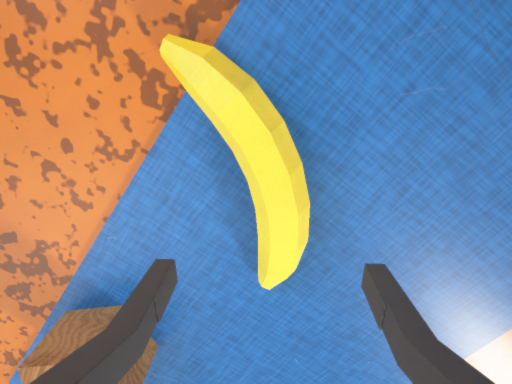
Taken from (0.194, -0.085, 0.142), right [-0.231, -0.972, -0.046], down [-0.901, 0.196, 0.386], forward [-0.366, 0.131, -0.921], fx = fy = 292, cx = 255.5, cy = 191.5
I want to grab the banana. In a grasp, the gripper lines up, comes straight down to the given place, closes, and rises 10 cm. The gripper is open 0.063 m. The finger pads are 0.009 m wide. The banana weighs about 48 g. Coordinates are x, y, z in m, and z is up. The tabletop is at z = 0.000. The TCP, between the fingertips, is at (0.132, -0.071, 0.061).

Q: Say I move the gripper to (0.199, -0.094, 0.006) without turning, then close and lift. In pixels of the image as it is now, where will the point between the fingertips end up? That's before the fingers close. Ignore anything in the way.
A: (288, 52)

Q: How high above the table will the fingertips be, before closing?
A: 0.006 m

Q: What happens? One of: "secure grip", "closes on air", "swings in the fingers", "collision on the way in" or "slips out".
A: collision on the way in

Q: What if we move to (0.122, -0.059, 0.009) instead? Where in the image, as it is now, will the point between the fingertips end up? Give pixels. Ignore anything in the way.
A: (250, 228)

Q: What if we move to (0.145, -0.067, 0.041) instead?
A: (252, 213)

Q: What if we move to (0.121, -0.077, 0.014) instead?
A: (285, 228)

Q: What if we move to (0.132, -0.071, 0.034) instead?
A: (268, 231)
